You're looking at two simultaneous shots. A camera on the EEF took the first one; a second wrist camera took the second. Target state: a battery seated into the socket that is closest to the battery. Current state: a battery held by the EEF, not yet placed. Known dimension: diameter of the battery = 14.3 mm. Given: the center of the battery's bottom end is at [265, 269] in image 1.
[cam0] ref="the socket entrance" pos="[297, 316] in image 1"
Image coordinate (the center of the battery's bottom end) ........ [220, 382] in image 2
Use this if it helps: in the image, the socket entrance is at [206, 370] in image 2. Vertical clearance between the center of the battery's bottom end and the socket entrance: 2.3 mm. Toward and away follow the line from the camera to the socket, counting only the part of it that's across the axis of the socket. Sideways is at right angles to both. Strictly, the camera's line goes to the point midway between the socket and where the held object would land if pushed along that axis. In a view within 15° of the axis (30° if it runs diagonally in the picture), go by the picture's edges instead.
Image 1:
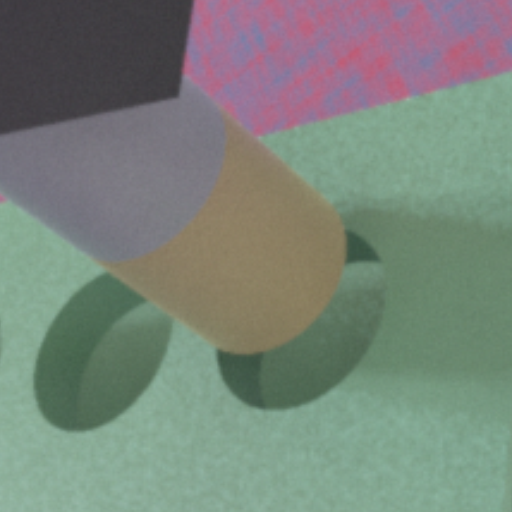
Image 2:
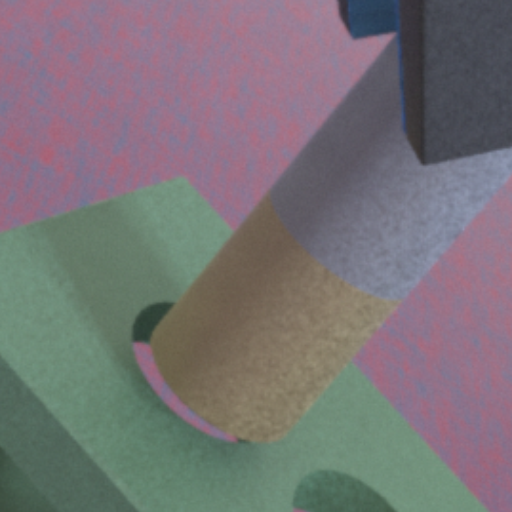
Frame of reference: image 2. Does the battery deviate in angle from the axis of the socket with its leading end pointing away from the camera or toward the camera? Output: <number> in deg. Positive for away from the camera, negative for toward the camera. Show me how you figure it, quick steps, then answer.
If it were straight, the battery would be seen about 58° from end-on
It's seen about 62° from end-on
Its tail end leans 62 - 58 = 4° away from the camera, so its leading end points toward the camera
Final answer: -4

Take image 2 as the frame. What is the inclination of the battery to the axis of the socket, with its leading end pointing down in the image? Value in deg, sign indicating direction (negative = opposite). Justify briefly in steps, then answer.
Leading end at [220, 382]
20 mm back along its center line: [365, 210]
If it were straight, that would be at [376, 227]
The difference has a component of 19.9 px up in the image
At about 12.34 px/mm, that's 19.9 / 12.34 = 1.6 mm
Its tail end leans asin(1.6 / 20) = 5° that way, so its leading end points down in the image
Final answer: +5

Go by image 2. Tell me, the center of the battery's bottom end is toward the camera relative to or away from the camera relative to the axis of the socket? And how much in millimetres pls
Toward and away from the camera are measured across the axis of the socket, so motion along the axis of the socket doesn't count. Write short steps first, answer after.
Image 2: leading end at [220, 382], socket at [206, 370]
Image 1: leading end at [265, 269], socket at [297, 316]
Let g be the gap along the axis, d the offset away from image 2's camera, and s the offset downward in image 2
s ≈ 1.6 mm
In image 2 it looks 0.1 mm out along the axis: 0.85 g + 0.53 d = 0.1
In image 1 it looks 4.1 mm out along the axis: 0.72 g - 0.48 d + 0.5 s = 4.1
Solving: g = 2.3 mm, d = -3.5 mm
Final answer: toward, 3.5 mm

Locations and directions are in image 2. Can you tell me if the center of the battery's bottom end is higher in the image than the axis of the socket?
no
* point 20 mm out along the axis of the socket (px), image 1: [129, 188]
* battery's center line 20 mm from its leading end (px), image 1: [112, 148]
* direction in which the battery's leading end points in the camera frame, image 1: [0.63, 0.47, 0.62]
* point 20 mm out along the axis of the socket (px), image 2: [355, 220]
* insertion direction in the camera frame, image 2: [-0.69, 0.67, 0.27]
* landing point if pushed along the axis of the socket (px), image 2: [204, 398]
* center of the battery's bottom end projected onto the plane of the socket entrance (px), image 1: [283, 283]
